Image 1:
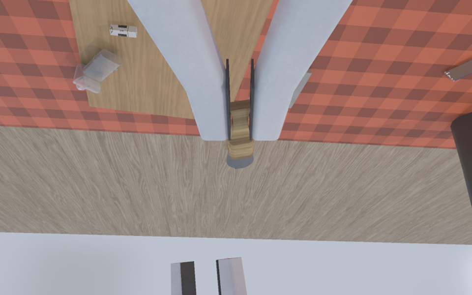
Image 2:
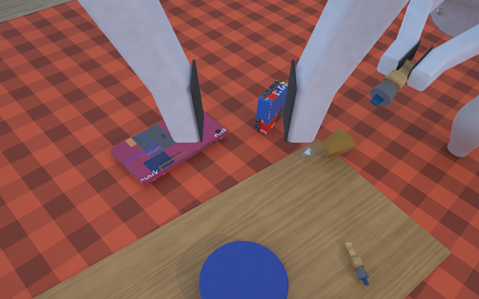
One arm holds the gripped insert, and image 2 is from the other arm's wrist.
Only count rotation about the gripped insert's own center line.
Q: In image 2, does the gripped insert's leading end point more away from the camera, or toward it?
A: toward
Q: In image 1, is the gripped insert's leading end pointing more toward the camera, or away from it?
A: away
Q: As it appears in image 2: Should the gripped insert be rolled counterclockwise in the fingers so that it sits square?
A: yes
